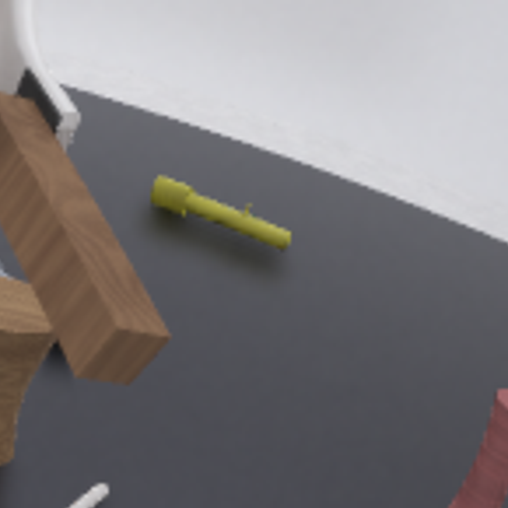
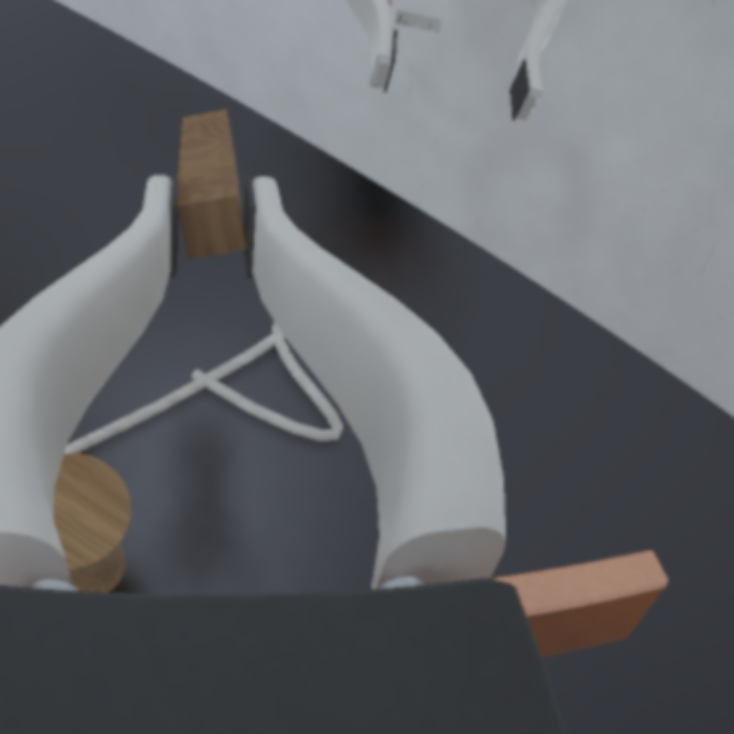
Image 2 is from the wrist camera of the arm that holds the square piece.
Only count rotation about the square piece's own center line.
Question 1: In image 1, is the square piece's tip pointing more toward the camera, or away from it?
Toward
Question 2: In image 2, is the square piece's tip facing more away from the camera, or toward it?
Away
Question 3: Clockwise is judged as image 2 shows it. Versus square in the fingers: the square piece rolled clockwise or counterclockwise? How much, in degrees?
Counterclockwise, 12 degrees
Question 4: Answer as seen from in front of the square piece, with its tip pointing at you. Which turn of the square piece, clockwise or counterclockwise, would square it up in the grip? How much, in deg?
Counterclockwise, 12 degrees
